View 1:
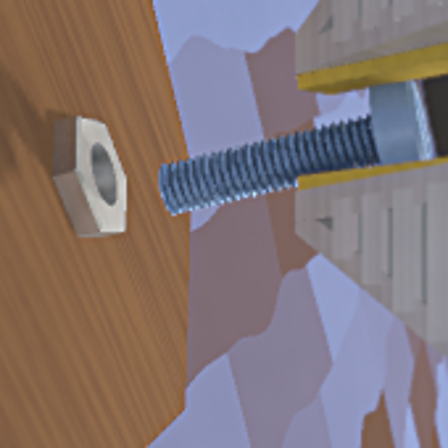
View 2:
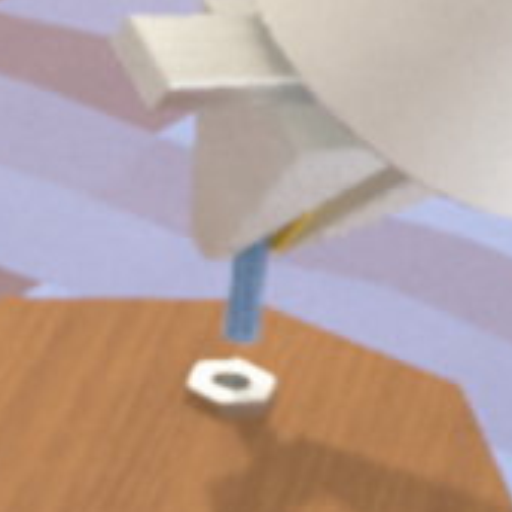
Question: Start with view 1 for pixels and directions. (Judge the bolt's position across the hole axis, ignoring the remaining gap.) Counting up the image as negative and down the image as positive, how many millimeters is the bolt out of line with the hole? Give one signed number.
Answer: +3.4 mm

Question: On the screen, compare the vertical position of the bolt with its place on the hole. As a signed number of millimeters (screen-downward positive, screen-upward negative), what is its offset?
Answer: +3.4 mm

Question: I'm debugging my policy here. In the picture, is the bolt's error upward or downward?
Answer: Downward

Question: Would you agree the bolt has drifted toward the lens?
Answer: No

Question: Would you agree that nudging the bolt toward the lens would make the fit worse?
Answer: No
